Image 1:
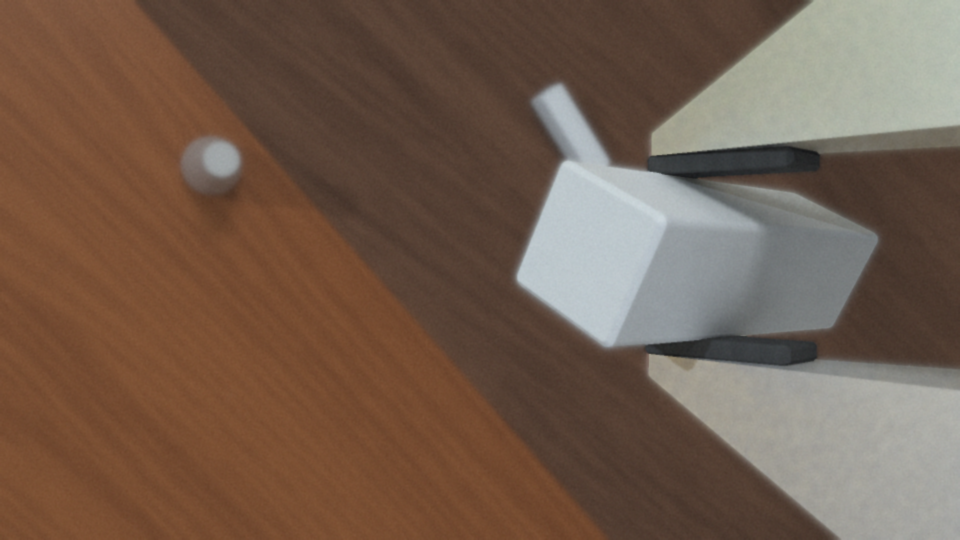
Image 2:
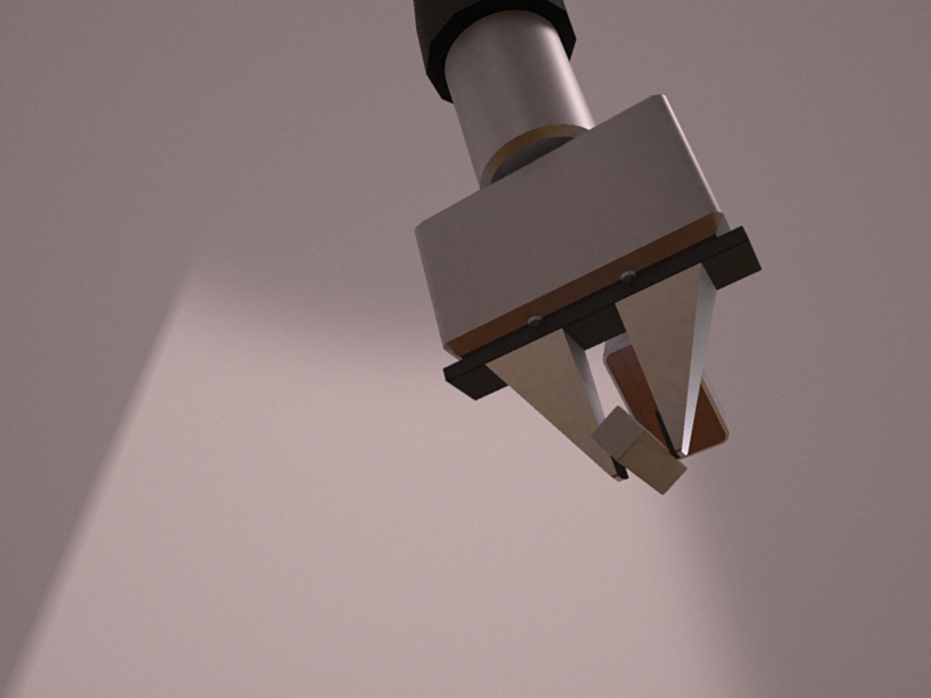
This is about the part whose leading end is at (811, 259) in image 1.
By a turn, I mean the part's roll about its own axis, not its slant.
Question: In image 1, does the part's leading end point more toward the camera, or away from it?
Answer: away

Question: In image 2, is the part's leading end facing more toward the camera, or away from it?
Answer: toward

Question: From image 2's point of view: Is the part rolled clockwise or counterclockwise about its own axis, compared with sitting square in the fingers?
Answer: counterclockwise
